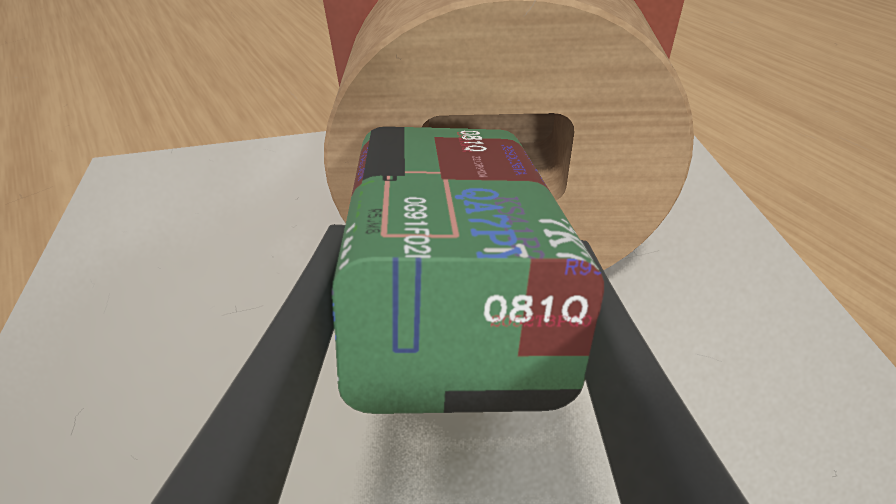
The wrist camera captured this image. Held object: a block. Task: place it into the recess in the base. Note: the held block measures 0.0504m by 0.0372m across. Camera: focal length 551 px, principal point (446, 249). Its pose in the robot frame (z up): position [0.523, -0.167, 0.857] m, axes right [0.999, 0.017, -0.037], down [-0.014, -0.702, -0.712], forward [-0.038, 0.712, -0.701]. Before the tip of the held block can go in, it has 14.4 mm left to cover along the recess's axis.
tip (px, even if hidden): (440, 183)
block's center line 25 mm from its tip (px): (445, 215)
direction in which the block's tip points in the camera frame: [-0.07, -0.47, 0.88]
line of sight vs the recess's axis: 36°
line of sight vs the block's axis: 22°
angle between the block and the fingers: 5°
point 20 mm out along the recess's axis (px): (498, 199)
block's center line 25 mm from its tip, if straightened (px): (437, 235)
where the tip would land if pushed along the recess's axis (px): (441, 157)

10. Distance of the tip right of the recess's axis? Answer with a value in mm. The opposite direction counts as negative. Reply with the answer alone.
-18.6

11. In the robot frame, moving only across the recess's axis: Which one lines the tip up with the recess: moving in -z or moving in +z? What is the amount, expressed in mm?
2.4 mm -z

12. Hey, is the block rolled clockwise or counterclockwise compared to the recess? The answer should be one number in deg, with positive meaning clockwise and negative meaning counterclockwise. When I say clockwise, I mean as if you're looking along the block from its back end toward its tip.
5

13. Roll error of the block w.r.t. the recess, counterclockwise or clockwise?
clockwise

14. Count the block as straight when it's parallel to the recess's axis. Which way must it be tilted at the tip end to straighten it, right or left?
right

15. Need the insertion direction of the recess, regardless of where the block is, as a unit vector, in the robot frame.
[0.01, 1.00, 0.00]

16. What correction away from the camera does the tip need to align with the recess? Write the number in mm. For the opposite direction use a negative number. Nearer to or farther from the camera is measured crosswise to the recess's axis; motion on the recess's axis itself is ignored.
2.4

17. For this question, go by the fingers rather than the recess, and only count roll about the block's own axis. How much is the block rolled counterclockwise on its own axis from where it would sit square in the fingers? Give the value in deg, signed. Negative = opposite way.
1

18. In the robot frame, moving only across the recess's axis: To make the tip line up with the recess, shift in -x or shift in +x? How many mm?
18.6 mm +x

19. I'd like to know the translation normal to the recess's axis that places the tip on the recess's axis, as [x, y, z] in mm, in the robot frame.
[18.6, -0.1, -2.4]

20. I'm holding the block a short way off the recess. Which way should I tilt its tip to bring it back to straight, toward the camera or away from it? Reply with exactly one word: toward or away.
toward

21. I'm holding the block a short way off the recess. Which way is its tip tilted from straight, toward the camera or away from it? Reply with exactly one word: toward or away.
away
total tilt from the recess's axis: 17°
